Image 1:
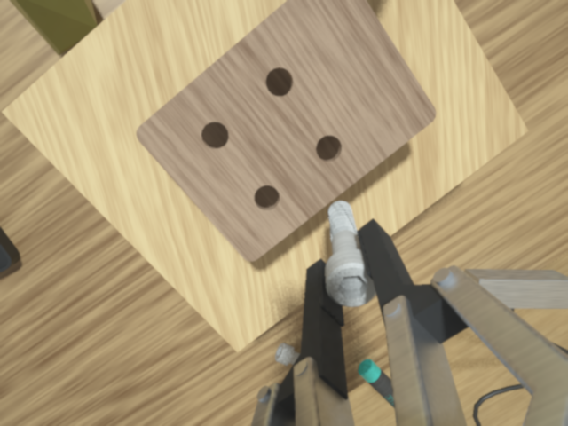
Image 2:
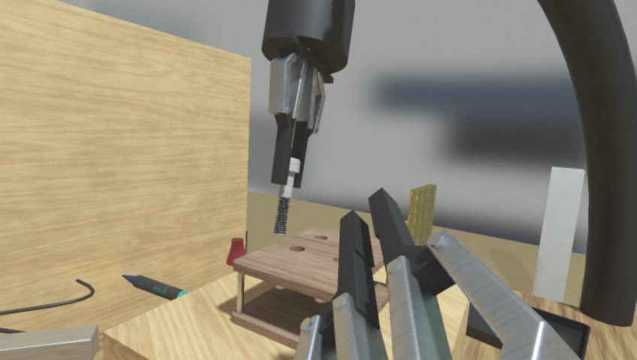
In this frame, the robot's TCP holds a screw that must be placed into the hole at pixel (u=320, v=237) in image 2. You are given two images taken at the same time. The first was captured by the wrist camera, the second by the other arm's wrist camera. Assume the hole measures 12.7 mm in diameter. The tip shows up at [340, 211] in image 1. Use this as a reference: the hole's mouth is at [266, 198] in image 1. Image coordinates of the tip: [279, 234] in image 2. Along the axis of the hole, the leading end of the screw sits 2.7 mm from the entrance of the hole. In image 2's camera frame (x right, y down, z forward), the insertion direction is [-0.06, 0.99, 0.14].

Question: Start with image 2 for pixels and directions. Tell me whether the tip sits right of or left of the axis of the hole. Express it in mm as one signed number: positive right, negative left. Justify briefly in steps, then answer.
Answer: Tip at [279, 234], hole at [320, 237]
Gap along the axis ≈ 2.7 mm
Pushed straight in, it lands at [279, 237]
Its miss has a component of 41.5 px left
Scale that way ≈ 1.13 px/mm
Offset = 41.5 / 1.13 = 36.7 mm
Answer: -36.7
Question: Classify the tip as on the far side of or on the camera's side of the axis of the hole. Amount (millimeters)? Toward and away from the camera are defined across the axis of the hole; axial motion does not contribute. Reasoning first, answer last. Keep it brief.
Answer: Image 2: tip at [279, 234], hole at [320, 237]
Image 1: tip at [340, 211], hole at [266, 198]
Let g be the gap along the axis, d the offset away from image 2's camera, and s the offset to the right in image 2
s ≈ -36.7 mm
In image 2 it looks 0.1 mm out along the axis: 0.96 g + 0.29 d + 0.02 s = 0.1
In image 1 it looks 15.6 mm out along the axis: 0.21 g + 0.81 d - 0.54 s = 15.6
Solving: g = 2.6 mm, d = -5.9 mm
Answer: Camera's side, 5.9 mm
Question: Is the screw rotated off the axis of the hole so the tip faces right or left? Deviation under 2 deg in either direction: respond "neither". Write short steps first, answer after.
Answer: Tip at [279, 234]
30 mm back along its center line: [284, 200]
If it were straight, that would be at [280, 201]
The difference has a component of 2.9 px right
At about 1.15 px/mm, that's 2.9 / 1.15 = 2.5 mm
Its rear end leans asin(2.5 / 30) = 5° that way, so its tip points left
Answer: Left
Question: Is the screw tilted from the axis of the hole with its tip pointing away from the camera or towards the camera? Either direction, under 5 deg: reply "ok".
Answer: Towards
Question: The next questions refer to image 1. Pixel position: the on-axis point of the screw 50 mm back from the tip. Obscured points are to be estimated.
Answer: [348, 262]
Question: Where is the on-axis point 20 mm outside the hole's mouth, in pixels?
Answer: [269, 207]
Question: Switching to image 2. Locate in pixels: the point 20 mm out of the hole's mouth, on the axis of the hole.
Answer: [322, 215]
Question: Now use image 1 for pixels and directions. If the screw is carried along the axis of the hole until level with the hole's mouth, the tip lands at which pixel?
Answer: [338, 210]
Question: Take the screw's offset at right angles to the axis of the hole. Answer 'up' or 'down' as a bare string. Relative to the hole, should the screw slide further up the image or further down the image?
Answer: up
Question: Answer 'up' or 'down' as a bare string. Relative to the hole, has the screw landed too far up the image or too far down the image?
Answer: down
